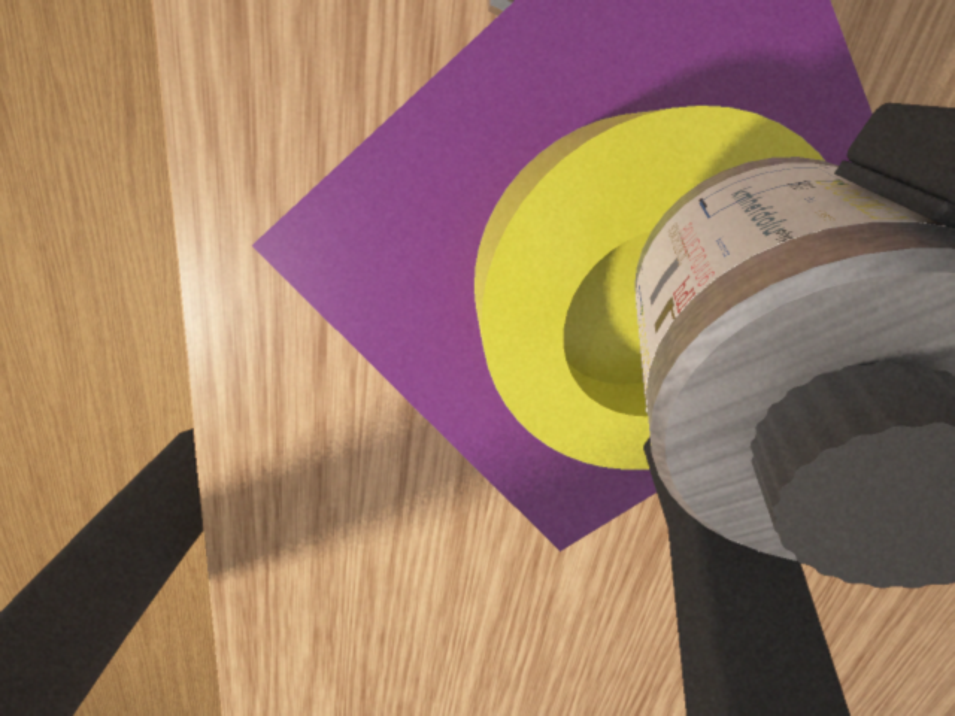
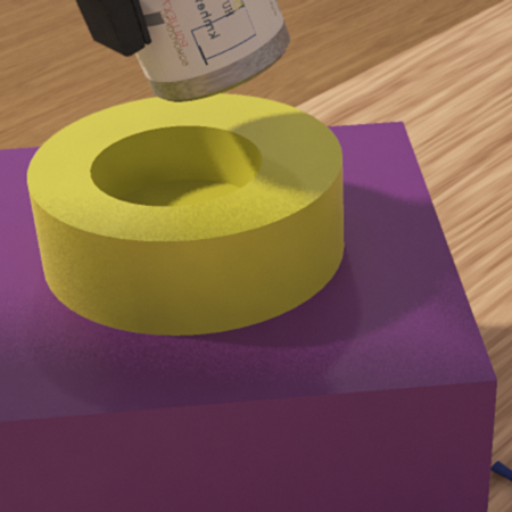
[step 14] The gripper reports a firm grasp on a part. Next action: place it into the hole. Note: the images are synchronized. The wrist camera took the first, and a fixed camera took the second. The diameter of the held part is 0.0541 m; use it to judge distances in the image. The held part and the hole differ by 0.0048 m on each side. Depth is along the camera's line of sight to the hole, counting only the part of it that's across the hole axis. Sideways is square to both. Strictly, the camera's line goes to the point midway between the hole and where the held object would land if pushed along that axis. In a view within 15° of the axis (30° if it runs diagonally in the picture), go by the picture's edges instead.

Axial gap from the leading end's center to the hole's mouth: 29 mm
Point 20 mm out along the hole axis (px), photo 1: [692, 355]
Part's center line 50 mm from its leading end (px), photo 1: [831, 398]
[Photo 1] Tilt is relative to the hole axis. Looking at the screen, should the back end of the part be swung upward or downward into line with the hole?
upward
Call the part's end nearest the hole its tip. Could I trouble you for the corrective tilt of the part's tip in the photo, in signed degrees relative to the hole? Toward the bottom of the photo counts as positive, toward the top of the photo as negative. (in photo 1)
+15.1°
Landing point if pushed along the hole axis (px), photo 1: [695, 250]
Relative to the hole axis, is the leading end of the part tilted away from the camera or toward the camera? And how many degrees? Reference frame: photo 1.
Away, 10.4°
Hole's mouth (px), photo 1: [662, 329]
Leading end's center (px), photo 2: [223, 68]
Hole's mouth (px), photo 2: [176, 163]
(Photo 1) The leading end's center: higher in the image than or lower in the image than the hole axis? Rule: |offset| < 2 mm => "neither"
Higher
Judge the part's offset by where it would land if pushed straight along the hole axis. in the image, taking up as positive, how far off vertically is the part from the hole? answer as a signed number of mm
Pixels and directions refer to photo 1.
+24 mm
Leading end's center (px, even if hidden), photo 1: [753, 275]
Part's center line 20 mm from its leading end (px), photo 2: [202, 18]
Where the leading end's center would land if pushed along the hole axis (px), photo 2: [228, 140]
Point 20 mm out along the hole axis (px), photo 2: [171, 114]
